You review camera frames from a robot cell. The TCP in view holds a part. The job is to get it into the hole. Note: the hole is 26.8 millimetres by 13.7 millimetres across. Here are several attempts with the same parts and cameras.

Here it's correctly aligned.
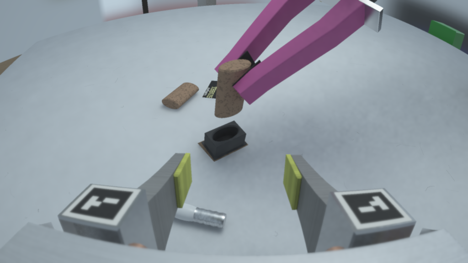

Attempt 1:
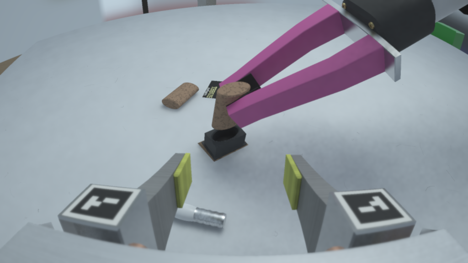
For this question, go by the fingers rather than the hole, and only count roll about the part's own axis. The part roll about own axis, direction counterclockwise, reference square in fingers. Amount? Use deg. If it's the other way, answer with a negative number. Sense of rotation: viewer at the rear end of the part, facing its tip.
14
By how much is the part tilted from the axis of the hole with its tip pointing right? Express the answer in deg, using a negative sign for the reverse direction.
-3
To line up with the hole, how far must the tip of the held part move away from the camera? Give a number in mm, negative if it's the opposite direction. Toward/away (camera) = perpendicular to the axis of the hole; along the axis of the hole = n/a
-1.6
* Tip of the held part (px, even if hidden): x=225, y=122
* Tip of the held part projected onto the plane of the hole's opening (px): x=224, y=131

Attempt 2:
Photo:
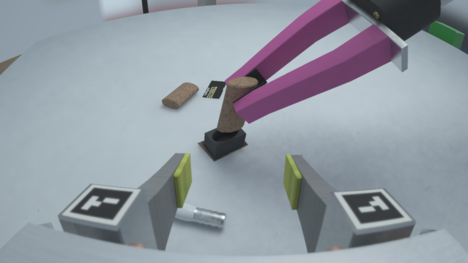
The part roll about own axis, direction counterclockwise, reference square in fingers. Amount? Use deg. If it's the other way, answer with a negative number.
18
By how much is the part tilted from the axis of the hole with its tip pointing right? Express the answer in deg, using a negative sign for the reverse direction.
-5
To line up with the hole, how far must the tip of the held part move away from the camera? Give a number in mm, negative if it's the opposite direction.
5.3
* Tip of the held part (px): x=230, y=126
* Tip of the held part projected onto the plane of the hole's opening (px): x=228, y=138

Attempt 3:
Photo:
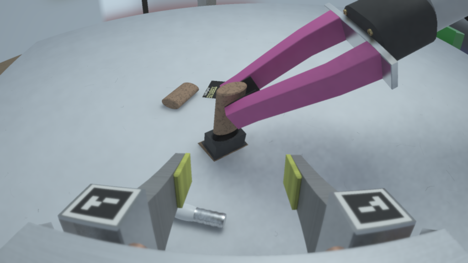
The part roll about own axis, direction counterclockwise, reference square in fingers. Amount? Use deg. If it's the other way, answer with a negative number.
26
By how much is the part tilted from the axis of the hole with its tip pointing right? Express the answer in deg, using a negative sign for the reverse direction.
0
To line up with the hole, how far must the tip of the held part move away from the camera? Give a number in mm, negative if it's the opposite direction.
-0.1
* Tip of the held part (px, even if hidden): x=226, y=128
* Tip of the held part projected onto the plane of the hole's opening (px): x=225, y=133

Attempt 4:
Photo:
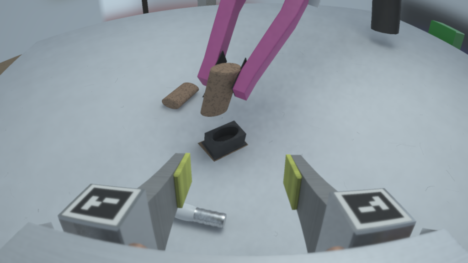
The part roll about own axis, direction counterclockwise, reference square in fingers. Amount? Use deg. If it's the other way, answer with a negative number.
-32
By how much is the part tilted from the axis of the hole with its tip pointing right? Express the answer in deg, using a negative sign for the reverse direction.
-8
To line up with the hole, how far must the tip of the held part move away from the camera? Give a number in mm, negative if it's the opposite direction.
-5.2
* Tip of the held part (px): x=214, y=110
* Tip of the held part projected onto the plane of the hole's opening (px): x=212, y=127

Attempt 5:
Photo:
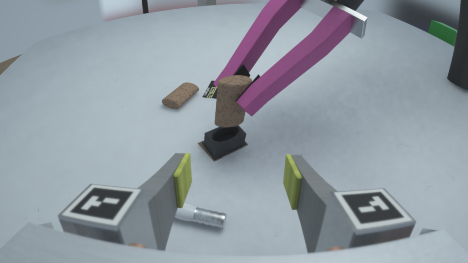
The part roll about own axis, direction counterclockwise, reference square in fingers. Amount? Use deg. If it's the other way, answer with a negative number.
-24
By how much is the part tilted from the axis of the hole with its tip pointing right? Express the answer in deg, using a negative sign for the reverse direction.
0
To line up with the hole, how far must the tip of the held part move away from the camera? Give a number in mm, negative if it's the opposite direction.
-2.7
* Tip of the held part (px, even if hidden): x=229, y=122
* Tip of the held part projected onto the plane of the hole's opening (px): x=227, y=131

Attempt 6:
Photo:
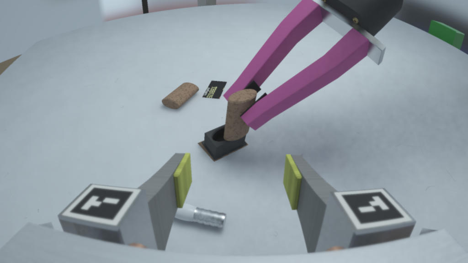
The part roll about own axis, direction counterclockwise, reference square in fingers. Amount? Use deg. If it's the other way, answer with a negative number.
1
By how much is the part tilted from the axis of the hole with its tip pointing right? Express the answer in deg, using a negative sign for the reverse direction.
1
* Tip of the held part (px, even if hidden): x=236, y=133
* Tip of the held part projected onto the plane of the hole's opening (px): x=236, y=134

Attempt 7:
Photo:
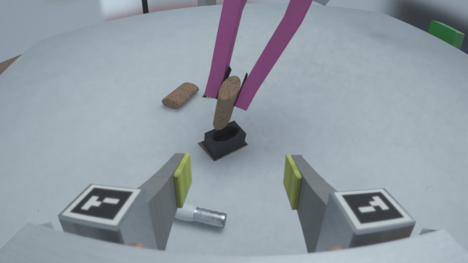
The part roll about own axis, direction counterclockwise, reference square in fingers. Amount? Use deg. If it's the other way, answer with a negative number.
-4
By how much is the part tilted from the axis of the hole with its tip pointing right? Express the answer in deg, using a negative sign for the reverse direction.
-4
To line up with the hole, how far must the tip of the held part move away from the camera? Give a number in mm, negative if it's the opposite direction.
-6.2
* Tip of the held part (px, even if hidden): x=222, y=118
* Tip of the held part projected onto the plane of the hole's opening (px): x=221, y=127
